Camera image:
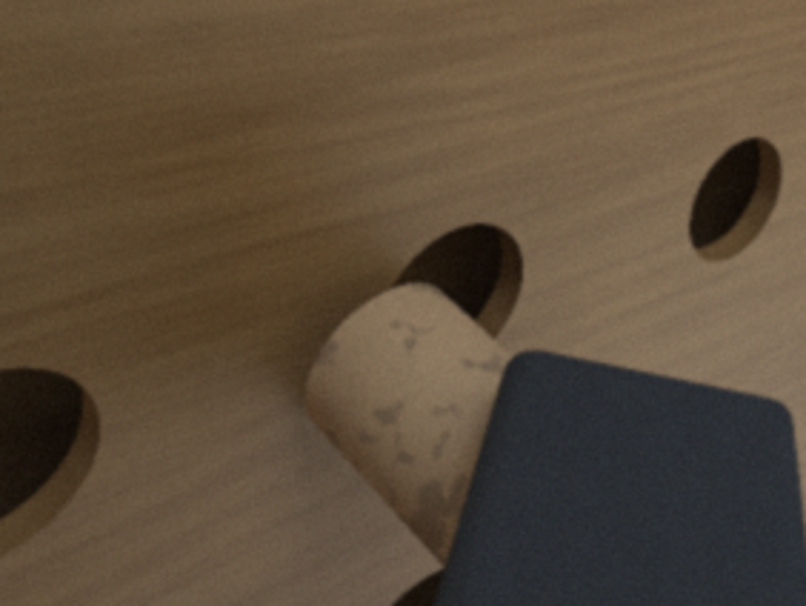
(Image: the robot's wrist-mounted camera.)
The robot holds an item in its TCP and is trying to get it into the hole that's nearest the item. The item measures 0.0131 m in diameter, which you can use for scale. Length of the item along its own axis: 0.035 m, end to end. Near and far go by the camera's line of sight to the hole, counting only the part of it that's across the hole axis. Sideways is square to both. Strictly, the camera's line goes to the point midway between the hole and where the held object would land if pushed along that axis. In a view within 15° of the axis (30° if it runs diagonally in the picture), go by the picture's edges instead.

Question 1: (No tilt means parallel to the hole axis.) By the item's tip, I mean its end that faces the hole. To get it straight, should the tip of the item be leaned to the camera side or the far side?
Lean it 9° to the far side.

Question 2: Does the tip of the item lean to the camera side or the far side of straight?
It leans to the camera side, by 9°.

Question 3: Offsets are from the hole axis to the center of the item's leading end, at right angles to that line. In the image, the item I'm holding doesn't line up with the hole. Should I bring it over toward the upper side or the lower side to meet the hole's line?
upper

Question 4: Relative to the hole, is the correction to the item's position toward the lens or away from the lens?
Away from the lens

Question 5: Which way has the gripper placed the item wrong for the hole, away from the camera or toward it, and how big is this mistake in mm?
Toward the camera, 4 mm.
